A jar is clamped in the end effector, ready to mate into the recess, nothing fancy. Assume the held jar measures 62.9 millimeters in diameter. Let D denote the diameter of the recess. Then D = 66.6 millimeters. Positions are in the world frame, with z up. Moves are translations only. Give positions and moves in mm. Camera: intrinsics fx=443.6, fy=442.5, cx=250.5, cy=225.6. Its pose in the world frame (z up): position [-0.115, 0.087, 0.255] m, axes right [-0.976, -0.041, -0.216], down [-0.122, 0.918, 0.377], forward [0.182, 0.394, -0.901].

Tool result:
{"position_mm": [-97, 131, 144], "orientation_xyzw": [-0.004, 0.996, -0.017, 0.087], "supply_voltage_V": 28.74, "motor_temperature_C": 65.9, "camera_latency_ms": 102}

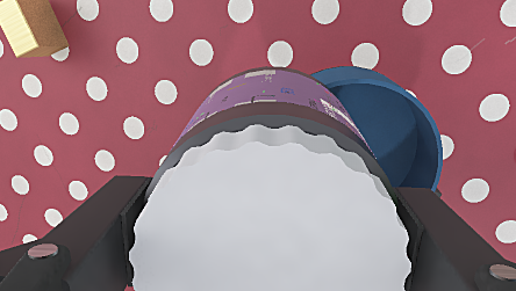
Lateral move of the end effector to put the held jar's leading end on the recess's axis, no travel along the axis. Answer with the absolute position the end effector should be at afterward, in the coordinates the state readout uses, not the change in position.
[-128, 138, 138]
